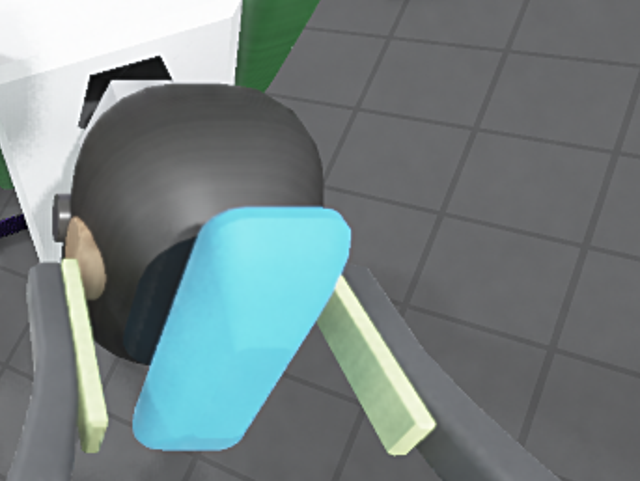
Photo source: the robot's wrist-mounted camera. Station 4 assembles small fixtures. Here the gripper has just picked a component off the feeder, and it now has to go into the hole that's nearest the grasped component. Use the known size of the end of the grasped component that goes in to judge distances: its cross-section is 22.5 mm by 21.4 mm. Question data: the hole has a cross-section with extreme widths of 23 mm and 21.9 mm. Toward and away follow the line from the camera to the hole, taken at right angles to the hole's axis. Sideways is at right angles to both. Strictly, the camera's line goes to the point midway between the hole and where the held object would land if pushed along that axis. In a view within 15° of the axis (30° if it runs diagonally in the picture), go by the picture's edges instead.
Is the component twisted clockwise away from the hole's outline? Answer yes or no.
Yes

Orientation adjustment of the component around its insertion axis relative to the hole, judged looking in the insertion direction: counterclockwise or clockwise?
counterclockwise

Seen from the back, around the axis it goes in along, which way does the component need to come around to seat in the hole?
Counterclockwise

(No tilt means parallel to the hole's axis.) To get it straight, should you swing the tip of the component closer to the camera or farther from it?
closer

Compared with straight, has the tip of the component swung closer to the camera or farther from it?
farther

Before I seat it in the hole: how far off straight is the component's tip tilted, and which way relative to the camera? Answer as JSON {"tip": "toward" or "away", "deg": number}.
{"tip": "away", "deg": 13.6}
